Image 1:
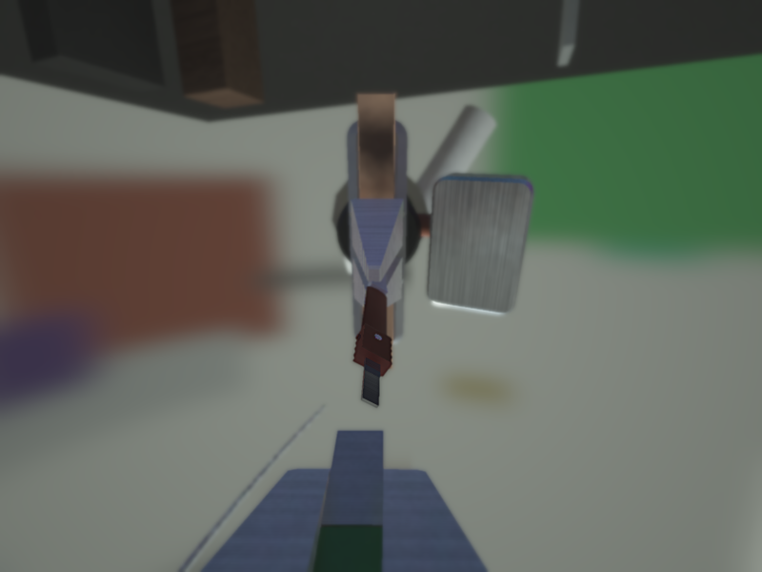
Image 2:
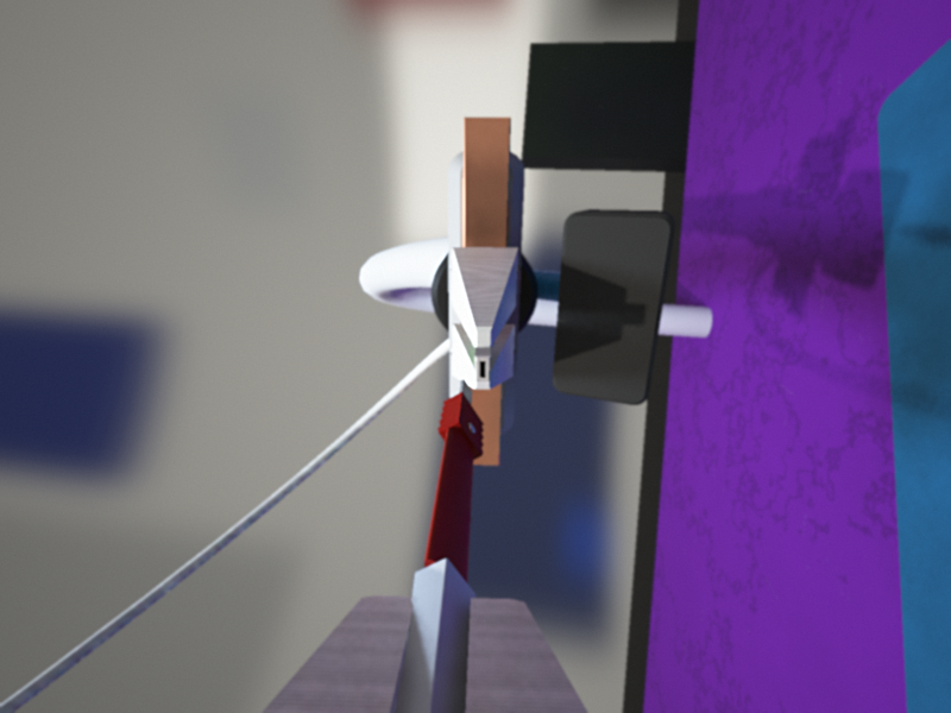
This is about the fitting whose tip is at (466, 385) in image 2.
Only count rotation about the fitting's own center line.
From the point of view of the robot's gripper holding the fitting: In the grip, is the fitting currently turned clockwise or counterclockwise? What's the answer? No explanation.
Counterclockwise

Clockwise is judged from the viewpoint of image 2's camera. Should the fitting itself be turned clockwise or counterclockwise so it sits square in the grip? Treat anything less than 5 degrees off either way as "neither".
Clockwise
